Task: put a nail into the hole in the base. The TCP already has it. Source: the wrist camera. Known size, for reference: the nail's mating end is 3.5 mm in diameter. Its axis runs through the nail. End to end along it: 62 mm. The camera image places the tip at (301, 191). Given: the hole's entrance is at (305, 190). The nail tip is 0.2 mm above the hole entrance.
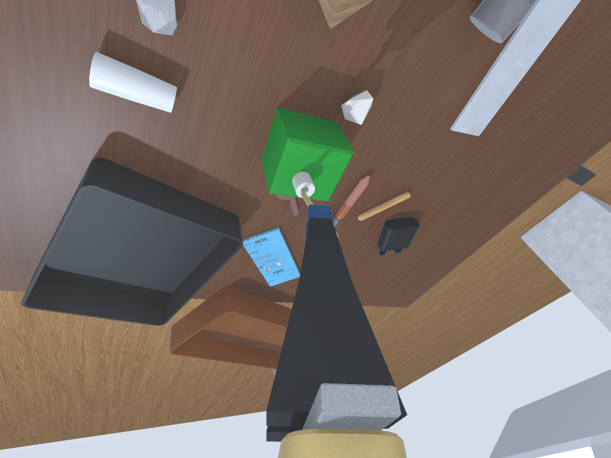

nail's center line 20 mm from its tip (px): (309, 203)
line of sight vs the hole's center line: 42°
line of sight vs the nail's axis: 27°
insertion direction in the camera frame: [-0.23, -0.72, 0.65]
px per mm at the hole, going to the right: 1.4
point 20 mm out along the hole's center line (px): (312, 209)
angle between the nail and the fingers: 22°
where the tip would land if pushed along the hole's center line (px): (301, 190)
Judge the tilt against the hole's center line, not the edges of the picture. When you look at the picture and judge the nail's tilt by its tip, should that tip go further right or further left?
The tip should go further right.
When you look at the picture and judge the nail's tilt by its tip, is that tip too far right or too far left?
The tip is too far left.
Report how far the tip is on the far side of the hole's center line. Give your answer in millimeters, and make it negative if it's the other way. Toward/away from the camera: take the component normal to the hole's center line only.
-1.0
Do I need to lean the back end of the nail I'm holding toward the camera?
No.
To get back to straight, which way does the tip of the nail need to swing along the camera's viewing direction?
Toward the camera
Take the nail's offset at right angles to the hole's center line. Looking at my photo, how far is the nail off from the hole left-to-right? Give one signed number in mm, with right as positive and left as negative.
-2.8 mm
